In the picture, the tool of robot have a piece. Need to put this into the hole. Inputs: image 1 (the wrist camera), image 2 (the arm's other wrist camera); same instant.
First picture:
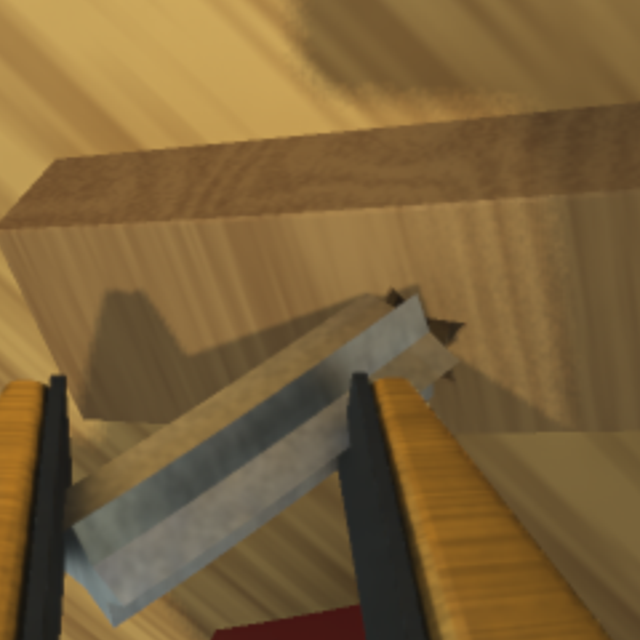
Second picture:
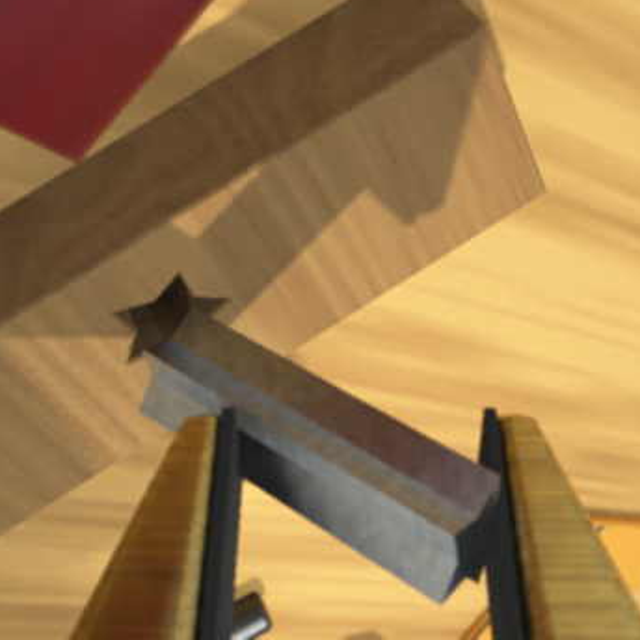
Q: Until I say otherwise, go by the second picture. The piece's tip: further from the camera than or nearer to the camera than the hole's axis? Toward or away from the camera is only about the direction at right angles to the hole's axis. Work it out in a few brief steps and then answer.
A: The second picture: tip at (175, 362), hole at (170, 321)
The first picture: tip at (410, 340), hole at (405, 343)
Let g be the gap along the axis, d the offset away from the second picture's camera, and s the offset to the right in the second picture
s ≈ -1.1 mm
In the second picture it looks 3.9 mm out along the axis: 0.74 g + 0.67 d = 3.9
In the first picture it looks -0.4 mm out along the axis: 0.69 g - 0.7 d + 0.19 s = -0.4
Solving: g = 2.7 mm, d = 2.9 mm
So: Further
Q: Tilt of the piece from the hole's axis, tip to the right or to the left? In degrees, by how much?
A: 29° left
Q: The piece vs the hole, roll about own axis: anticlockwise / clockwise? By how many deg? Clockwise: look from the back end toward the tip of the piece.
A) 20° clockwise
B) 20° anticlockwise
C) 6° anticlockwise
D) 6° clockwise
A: A
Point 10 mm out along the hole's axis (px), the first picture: (377, 418)
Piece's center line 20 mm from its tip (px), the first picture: (239, 462)
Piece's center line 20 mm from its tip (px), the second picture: (331, 455)
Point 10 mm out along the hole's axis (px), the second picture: (201, 394)
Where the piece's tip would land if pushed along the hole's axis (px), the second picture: (167, 343)
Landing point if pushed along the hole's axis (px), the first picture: (417, 321)
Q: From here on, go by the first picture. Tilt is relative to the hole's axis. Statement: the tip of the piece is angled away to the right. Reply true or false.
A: true
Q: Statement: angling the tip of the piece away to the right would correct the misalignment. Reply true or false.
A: false
